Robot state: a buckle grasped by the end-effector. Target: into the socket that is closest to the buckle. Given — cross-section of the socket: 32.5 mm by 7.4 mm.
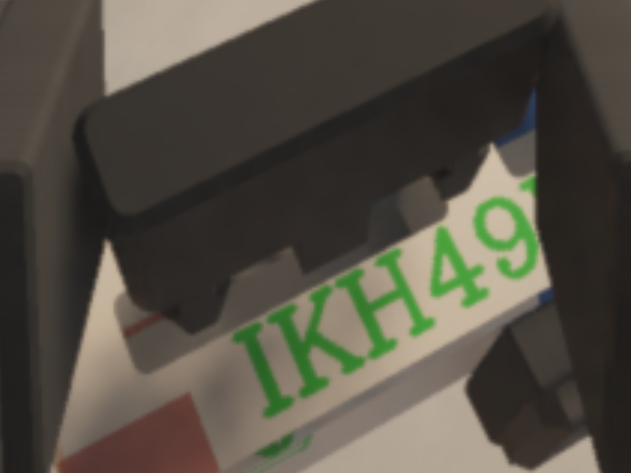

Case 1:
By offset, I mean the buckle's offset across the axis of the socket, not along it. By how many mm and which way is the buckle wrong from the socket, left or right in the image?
2 mm right

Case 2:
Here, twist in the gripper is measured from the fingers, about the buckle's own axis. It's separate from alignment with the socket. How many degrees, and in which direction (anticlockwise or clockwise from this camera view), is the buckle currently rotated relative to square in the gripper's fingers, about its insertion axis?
25°, anticlockwise

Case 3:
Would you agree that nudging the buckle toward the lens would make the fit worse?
No

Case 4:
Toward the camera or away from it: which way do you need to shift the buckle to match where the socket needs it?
Toward

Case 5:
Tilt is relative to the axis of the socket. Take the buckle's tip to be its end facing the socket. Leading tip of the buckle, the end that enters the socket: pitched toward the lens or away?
Away

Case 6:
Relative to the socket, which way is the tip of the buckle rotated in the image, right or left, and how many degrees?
Right, 4 degrees
